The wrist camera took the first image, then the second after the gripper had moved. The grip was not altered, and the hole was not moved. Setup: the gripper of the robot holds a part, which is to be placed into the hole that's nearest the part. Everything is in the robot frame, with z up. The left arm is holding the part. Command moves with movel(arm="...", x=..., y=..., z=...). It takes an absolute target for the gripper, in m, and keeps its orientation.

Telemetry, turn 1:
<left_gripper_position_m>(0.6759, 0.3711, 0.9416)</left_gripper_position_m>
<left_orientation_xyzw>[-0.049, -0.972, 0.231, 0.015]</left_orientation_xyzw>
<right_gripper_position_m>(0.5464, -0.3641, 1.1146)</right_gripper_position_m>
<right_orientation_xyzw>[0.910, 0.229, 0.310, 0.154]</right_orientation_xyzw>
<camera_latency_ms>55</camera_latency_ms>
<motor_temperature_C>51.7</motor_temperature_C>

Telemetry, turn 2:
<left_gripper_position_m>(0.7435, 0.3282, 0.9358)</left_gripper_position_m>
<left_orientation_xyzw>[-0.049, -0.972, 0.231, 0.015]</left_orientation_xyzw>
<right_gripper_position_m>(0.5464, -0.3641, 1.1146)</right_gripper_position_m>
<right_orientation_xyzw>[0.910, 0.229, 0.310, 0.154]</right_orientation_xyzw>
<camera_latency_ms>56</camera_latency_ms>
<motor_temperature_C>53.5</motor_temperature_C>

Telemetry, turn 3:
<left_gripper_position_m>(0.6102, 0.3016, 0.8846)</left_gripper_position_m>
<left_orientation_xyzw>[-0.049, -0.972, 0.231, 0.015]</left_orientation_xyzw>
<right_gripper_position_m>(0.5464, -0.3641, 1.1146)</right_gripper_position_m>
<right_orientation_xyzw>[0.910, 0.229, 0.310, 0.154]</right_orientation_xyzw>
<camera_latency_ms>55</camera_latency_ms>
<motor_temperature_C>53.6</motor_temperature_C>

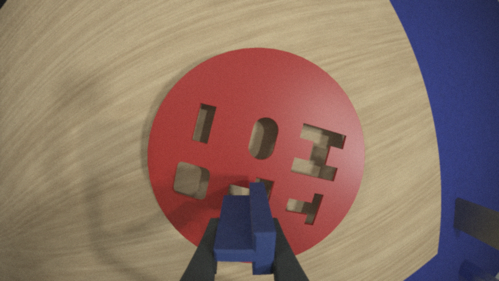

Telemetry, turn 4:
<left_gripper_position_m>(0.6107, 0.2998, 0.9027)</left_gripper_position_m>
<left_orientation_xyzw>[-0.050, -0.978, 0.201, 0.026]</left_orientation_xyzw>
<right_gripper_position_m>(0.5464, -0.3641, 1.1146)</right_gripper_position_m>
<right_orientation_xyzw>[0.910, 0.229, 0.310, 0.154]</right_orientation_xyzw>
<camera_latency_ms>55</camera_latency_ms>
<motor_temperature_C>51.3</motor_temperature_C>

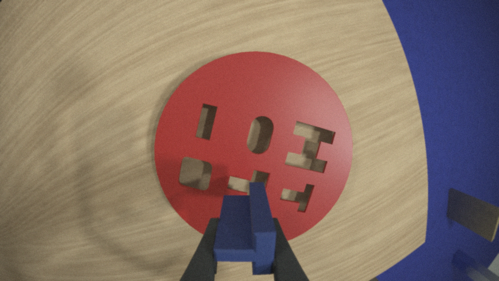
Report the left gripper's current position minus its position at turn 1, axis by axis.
(-0.0652, -0.0713, -0.0389)
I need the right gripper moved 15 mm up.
movel(arm="right", x=0.5464, y=-0.3641, z=1.1296)
